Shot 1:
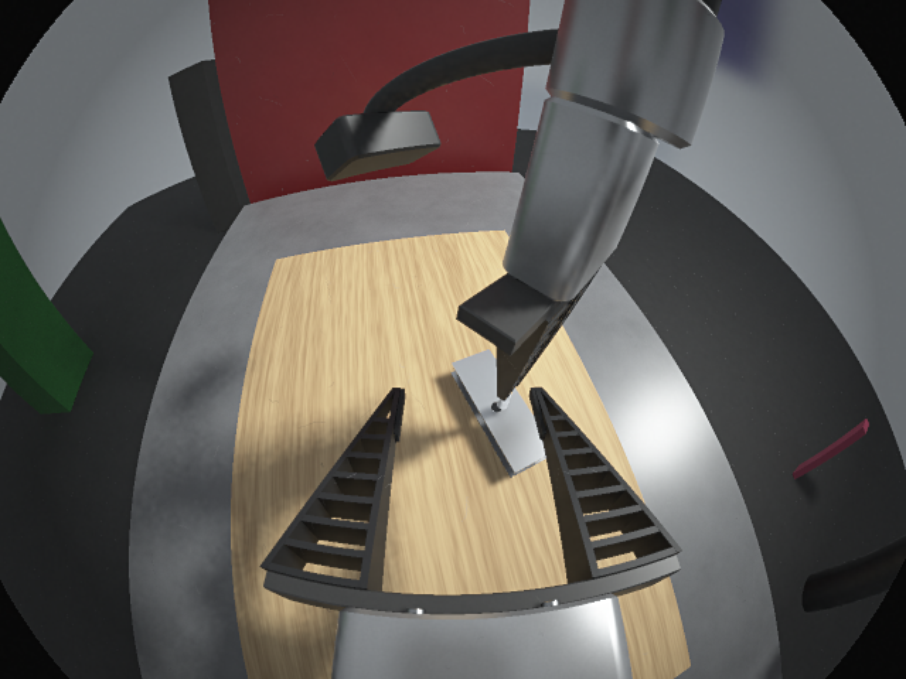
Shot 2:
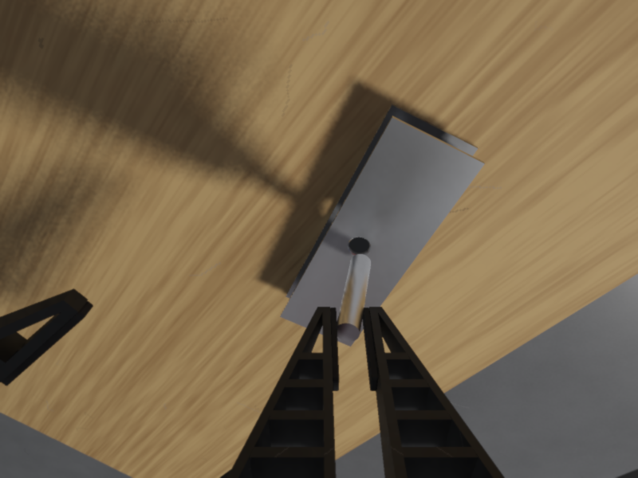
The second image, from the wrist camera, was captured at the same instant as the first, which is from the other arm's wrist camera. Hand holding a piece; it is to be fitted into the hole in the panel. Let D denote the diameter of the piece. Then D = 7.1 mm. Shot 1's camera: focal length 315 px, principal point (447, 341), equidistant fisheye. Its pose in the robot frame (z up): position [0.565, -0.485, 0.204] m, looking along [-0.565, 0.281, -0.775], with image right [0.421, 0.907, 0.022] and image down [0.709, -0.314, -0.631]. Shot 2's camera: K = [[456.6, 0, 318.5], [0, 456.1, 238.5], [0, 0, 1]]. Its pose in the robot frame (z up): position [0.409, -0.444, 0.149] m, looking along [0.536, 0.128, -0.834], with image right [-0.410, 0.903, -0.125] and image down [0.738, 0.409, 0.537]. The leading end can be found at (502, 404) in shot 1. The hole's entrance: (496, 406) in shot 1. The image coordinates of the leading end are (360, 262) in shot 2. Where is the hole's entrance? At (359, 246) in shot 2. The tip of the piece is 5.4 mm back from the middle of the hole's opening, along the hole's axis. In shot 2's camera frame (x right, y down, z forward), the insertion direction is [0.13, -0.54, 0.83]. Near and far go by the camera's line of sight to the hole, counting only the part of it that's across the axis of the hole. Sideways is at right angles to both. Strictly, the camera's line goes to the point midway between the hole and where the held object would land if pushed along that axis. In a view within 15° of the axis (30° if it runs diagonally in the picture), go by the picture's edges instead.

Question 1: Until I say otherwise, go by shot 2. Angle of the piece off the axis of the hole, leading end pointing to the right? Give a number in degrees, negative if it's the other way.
3.5
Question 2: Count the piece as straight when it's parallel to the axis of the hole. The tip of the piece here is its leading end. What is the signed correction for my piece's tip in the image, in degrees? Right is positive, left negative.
-3.5°
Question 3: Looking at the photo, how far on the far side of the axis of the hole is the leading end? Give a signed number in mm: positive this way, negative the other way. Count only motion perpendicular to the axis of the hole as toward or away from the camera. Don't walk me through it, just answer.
3
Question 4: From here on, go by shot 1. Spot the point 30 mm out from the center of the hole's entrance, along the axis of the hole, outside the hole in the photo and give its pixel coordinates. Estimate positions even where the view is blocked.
(504, 383)
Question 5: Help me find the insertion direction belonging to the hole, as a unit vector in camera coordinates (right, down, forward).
[-0.02, 0.63, 0.78]
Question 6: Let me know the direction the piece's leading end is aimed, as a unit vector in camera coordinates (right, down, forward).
[0.02, 0.59, 0.80]
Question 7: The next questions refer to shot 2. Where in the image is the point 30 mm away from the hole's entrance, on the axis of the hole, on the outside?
(353, 301)
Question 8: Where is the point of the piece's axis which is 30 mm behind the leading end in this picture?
(349, 321)
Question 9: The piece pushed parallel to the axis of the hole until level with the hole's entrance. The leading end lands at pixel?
(361, 253)
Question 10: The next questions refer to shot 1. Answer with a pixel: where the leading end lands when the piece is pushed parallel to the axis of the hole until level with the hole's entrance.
(501, 408)
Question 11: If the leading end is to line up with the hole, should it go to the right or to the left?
left
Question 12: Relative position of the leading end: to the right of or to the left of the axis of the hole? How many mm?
right, 3 mm
